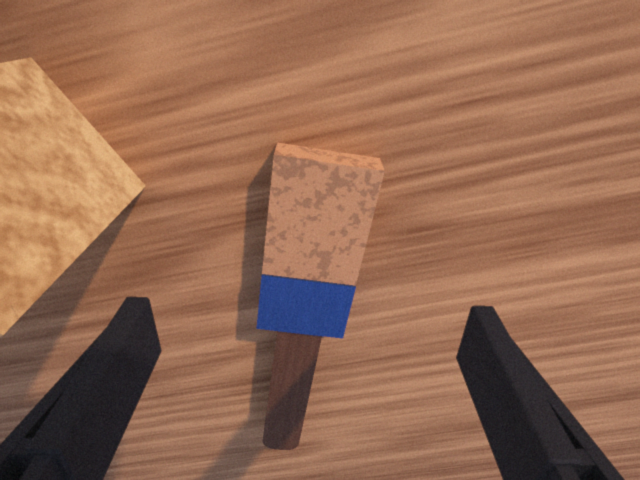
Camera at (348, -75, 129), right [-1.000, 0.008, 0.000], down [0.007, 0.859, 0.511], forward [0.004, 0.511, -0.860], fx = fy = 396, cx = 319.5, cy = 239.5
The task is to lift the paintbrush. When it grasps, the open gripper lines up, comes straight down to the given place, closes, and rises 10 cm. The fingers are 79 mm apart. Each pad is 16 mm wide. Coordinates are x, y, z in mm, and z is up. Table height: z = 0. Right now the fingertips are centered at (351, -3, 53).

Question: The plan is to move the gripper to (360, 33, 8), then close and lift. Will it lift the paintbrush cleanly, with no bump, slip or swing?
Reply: Yes

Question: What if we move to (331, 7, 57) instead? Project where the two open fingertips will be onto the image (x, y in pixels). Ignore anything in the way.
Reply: (234, 366) and (536, 373)

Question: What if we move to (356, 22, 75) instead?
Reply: (125, 469) and (451, 475)

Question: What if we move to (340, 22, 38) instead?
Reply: (224, 352) and (468, 358)

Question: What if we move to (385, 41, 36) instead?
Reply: (102, 388) and (327, 393)

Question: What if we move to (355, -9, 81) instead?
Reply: (74, 410) and (491, 419)

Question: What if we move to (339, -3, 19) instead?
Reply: (229, 253) and (467, 260)

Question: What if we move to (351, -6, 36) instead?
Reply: (175, 278) and (445, 286)
